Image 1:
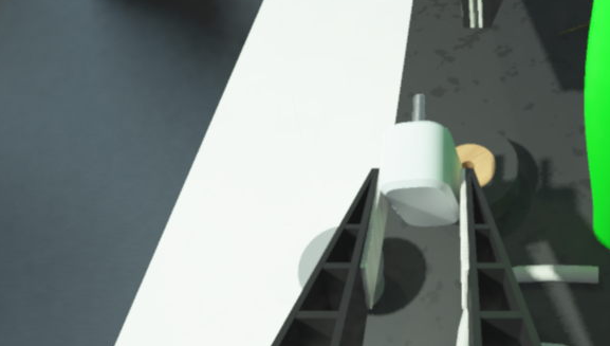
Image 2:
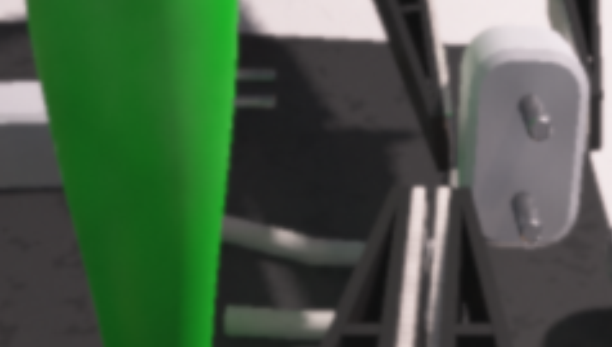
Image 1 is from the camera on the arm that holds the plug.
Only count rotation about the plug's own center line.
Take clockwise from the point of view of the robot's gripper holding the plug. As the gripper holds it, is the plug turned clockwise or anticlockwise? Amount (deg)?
10 degrees anticlockwise
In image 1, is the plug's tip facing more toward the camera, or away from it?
Away
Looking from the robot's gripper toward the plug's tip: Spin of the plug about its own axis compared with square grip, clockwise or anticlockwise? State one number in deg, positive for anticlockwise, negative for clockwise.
10
